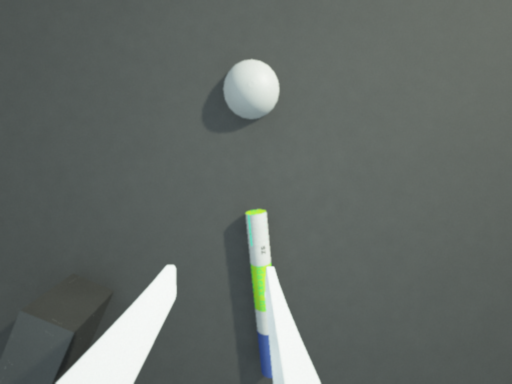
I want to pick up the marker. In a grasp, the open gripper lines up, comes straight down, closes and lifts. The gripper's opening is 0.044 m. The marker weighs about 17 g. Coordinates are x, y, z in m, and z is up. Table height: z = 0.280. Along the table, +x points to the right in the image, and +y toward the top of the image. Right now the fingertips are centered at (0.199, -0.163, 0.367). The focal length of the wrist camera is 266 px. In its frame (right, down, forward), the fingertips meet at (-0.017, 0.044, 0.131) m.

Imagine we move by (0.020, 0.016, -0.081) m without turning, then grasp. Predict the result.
It's held firmly, and lifts cleanly.

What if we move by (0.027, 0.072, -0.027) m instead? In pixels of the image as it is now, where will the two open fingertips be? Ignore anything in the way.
(232, 133) and (312, 135)

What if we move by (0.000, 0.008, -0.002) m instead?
(176, 263) and (266, 264)
